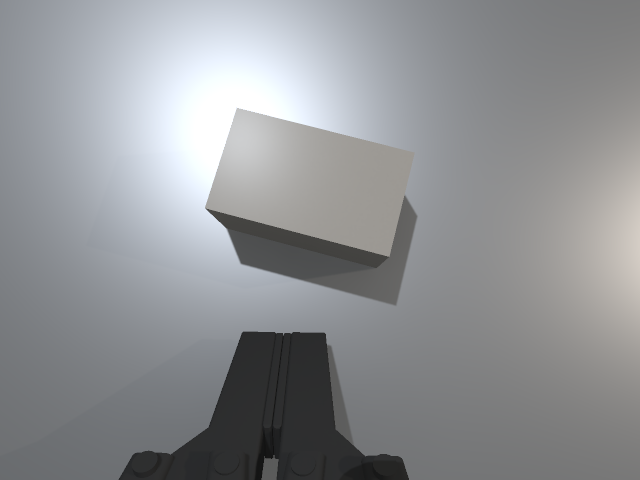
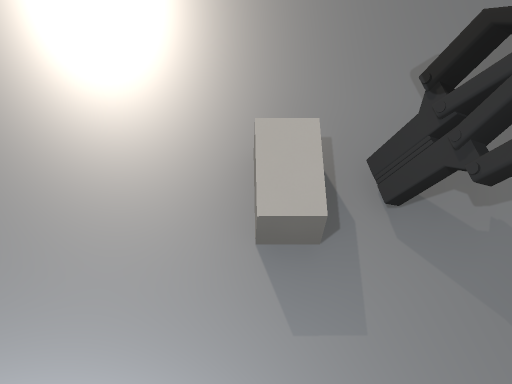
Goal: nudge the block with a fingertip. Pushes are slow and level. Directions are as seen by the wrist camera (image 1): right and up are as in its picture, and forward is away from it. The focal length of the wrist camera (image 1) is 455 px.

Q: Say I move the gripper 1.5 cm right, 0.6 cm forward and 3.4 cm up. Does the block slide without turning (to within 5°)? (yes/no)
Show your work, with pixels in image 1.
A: The push goes from (284, 347) to (338, 224).
In image 1, it goes mostly up.
The center of mass is at (311, 193). Projected to the push's height, it's at (312, 200).
The push's line passes right of the center of mass.
Pushing up, right of the center of mass, turns it counterclockwise.
Answer: no

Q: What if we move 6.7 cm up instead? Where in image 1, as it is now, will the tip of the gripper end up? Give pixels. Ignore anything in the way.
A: (284, 102)

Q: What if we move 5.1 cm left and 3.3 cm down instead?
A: (96, 468)
